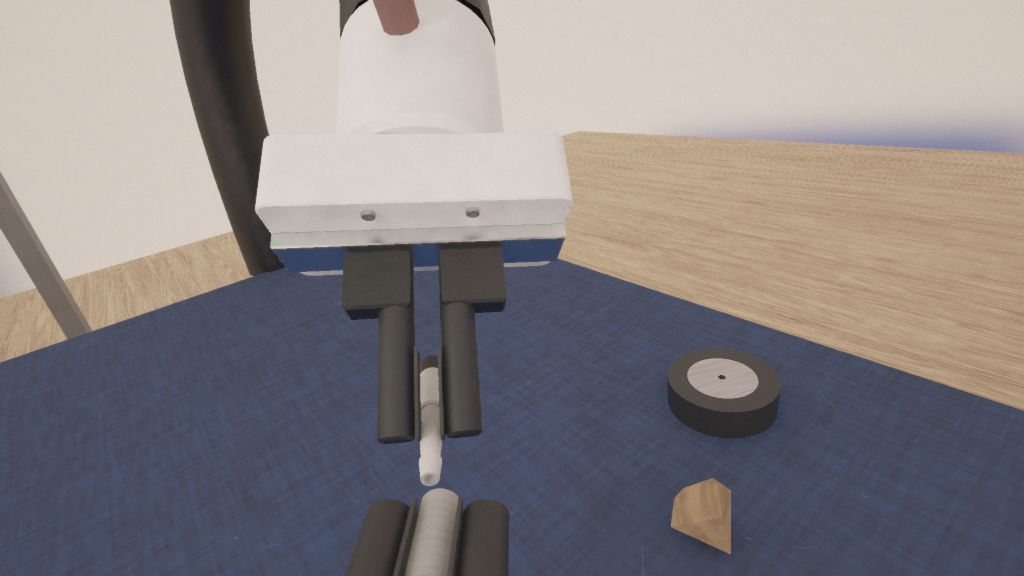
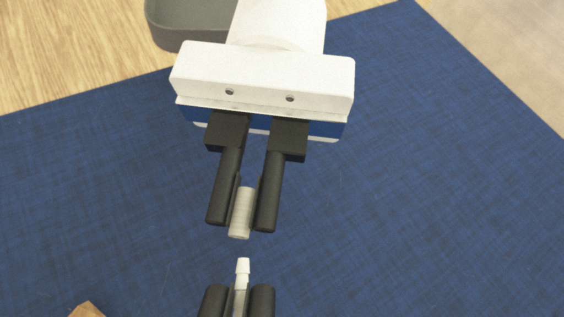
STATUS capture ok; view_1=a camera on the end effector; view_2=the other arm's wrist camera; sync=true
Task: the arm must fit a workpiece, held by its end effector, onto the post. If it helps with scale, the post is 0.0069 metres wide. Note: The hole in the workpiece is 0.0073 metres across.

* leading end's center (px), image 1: (441, 502)
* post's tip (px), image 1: (430, 479)
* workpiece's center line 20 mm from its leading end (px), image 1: (429, 569)
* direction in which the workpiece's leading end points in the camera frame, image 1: [0.00, -0.37, 0.93]
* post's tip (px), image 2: (243, 258)
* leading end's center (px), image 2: (238, 237)
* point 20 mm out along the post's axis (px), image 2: (246, 218)
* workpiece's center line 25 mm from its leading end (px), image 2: (247, 190)
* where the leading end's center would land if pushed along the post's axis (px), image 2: (236, 258)
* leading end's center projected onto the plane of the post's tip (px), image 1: (441, 474)
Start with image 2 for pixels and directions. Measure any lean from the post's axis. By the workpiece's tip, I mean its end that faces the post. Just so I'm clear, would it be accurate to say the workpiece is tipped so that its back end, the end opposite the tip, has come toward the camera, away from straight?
Yes
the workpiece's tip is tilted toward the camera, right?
no
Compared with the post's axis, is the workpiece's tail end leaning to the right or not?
yes
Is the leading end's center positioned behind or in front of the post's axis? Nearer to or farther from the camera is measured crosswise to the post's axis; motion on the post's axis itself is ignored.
in front
